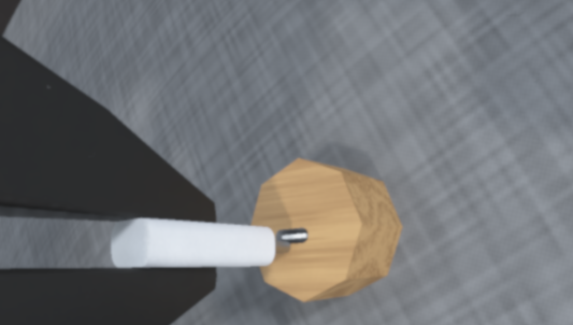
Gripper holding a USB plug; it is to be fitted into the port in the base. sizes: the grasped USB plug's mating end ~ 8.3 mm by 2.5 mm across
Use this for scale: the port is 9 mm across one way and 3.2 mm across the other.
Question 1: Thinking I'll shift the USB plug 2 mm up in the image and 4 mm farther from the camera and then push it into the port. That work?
No. That move goes the wrong way. Shift the USB plug 2 mm up in the image and 4 mm closer to the camera. Then guide it straight in.

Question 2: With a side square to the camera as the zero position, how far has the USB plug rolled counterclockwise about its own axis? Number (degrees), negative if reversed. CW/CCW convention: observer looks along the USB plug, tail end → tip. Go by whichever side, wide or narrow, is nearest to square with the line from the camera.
3
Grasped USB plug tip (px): (276, 247)
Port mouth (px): (291, 236)

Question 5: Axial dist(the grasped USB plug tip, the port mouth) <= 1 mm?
Yes
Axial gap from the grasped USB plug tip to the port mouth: 0 mm
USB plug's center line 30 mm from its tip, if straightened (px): (165, 248)
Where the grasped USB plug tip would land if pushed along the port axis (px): (277, 247)
